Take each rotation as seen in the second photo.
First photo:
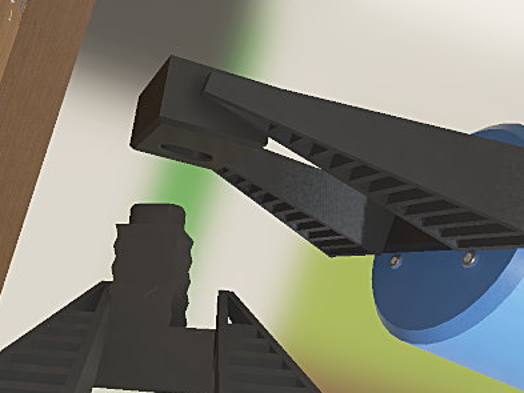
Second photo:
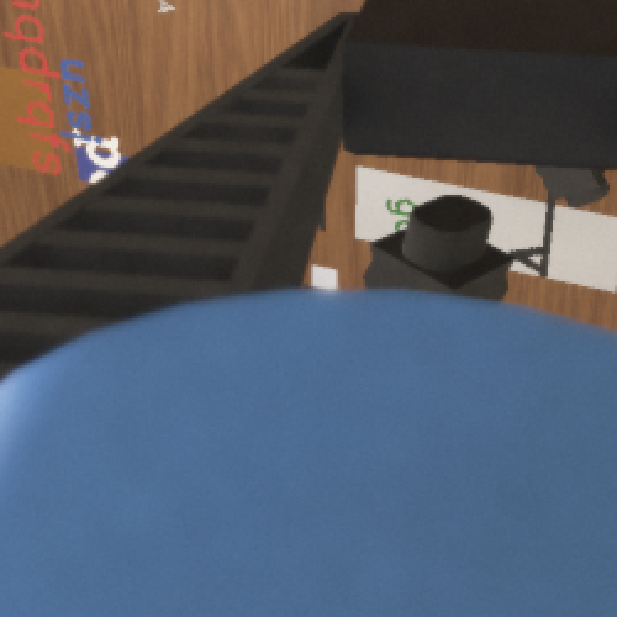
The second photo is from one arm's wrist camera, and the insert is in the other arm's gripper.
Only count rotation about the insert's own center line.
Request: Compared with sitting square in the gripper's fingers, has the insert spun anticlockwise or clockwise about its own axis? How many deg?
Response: clockwise, 14 degrees
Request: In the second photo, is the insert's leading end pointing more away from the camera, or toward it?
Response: toward
